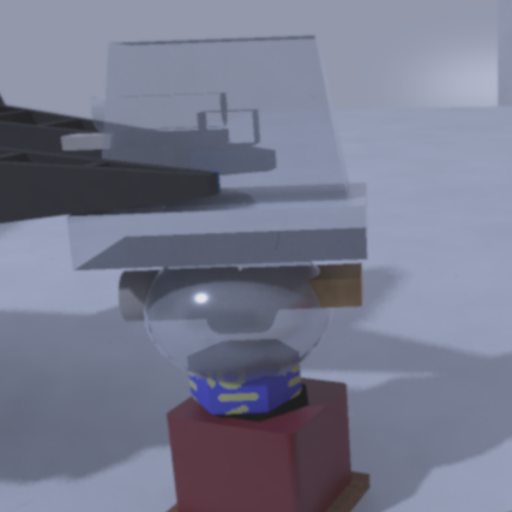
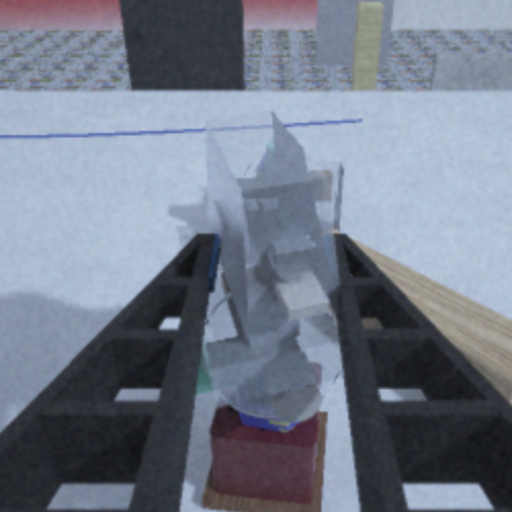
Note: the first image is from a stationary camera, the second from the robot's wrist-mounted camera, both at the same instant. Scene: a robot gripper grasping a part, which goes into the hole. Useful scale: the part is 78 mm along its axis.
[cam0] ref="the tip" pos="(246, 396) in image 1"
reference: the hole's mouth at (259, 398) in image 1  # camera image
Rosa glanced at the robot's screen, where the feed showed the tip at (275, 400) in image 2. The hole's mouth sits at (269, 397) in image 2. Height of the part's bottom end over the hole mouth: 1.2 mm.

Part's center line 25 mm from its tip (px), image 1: (238, 289)
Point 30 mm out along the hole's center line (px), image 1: (248, 272)
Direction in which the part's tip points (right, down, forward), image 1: [0.04, 0.97, 0.24]
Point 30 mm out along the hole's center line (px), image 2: (269, 316)
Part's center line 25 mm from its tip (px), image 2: (270, 333)
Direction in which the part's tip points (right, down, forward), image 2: [0.04, 0.84, 0.54]
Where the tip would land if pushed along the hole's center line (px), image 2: (275, 403)
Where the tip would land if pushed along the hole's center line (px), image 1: (246, 401)
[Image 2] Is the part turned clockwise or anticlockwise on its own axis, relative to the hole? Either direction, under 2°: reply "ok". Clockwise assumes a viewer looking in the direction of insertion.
Anticlockwise
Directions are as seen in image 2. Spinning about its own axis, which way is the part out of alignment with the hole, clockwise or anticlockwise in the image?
It's out anticlockwise.
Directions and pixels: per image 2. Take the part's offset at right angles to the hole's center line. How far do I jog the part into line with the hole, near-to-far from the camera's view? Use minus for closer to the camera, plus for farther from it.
+2.4 mm
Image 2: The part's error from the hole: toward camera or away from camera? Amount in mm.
Toward camera, 2.4 mm.
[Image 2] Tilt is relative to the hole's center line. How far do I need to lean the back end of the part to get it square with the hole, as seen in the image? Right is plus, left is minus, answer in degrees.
3°
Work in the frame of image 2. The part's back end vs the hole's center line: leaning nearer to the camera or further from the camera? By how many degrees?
1° nearer
